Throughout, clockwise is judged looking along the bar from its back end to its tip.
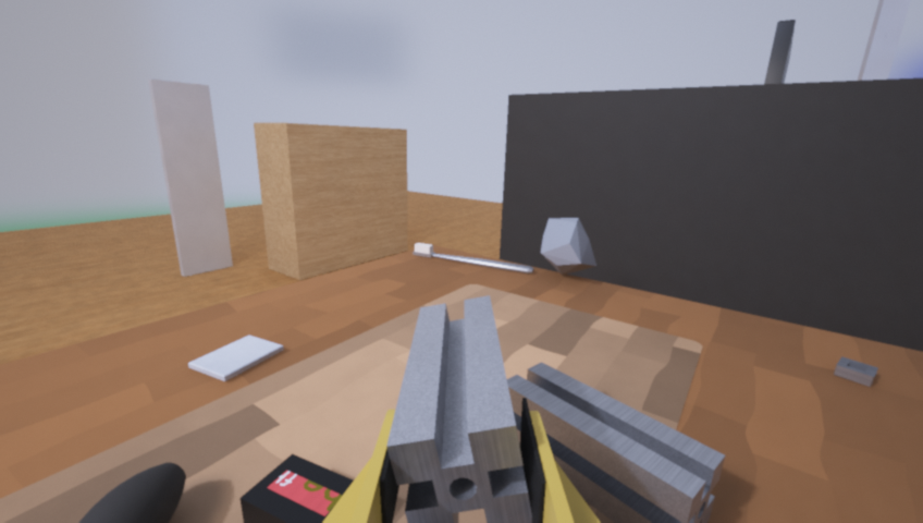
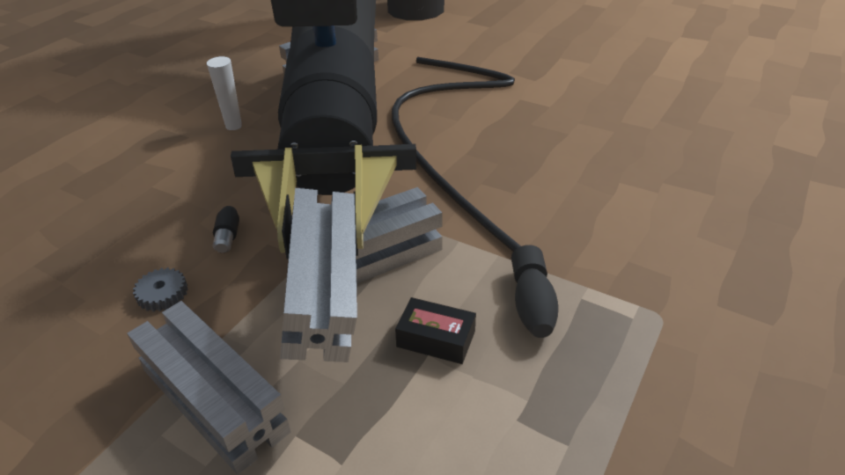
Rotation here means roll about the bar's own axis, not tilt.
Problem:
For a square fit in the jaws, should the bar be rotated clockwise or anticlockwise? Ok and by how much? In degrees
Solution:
11° clockwise
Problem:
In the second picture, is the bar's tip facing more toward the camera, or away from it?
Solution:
toward
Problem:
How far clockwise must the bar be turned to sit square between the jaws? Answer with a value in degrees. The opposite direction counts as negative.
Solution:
11
